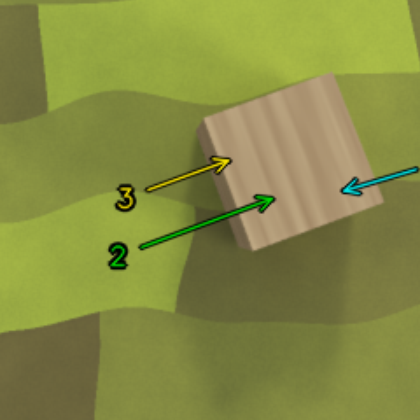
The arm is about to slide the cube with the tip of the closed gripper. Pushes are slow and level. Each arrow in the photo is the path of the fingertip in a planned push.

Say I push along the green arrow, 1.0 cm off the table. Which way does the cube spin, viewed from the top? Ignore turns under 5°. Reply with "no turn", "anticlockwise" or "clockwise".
anticlockwise
